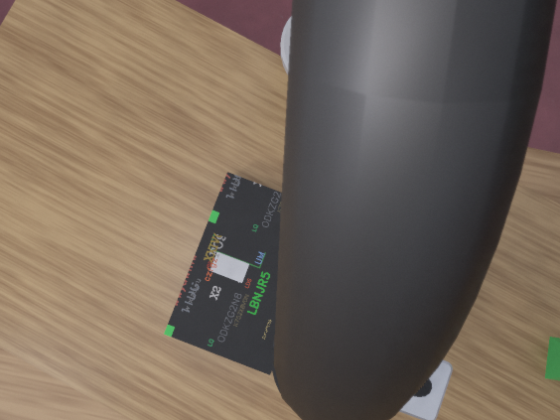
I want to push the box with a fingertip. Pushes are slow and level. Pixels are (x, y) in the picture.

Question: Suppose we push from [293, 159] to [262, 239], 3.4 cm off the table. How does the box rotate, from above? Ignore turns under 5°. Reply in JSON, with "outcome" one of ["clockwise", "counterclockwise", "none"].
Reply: {"outcome": "none"}

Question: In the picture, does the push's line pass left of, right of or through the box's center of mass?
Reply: Through it

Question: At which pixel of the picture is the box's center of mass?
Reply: [249, 272]
